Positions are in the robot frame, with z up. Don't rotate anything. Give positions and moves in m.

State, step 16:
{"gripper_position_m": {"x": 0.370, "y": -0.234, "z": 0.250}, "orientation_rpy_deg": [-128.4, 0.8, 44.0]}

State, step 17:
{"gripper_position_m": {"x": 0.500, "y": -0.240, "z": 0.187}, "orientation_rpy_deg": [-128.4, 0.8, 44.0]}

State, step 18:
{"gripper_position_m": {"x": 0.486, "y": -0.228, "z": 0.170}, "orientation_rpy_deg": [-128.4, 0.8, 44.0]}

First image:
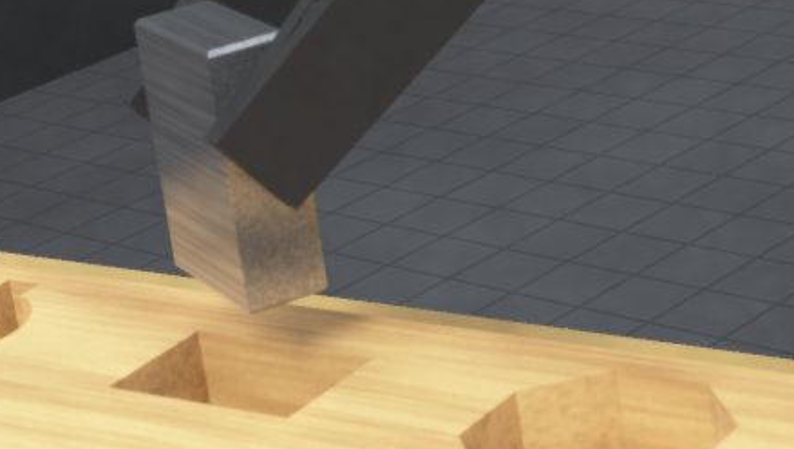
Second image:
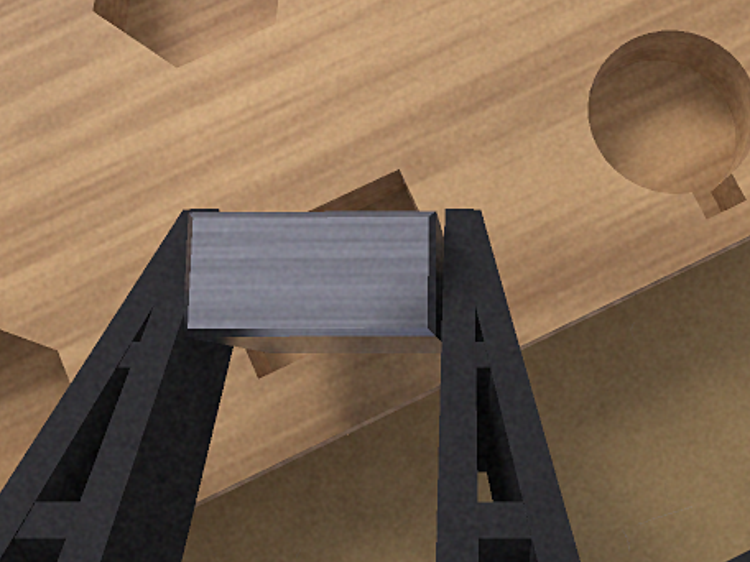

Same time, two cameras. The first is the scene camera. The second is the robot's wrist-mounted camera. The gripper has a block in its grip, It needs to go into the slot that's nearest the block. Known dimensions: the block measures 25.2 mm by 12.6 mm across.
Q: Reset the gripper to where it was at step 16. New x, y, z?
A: {"x": 0.370, "y": -0.234, "z": 0.250}
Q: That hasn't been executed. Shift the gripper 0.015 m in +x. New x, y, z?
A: {"x": 0.501, "y": -0.228, "z": 0.170}
